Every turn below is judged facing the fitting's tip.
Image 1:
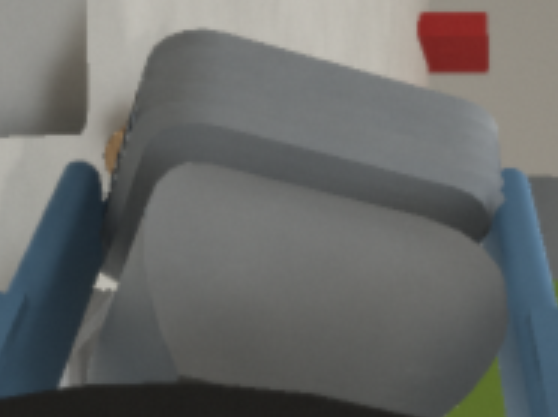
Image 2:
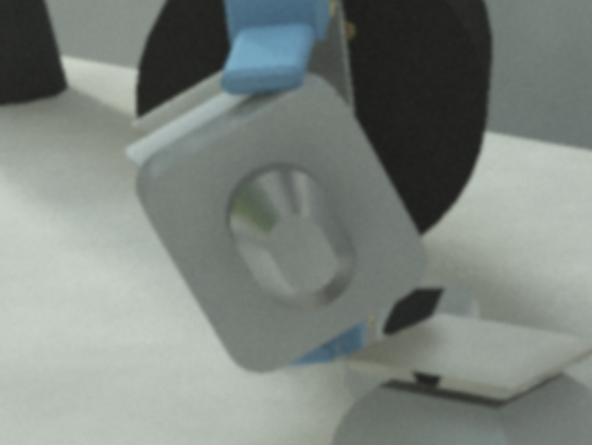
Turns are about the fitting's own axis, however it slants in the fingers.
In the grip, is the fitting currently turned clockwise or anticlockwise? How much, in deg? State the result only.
anticlockwise, 20.9°

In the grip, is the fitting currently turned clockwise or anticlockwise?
anticlockwise
